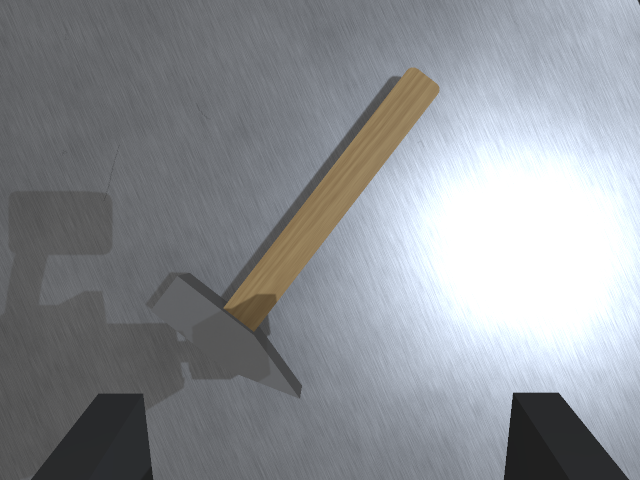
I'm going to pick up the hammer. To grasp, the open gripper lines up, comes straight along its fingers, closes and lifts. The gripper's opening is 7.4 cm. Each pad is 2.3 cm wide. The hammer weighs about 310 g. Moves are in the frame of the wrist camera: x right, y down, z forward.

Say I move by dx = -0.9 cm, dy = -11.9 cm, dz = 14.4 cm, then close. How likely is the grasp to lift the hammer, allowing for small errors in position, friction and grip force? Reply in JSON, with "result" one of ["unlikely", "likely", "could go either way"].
{"result": "unlikely"}
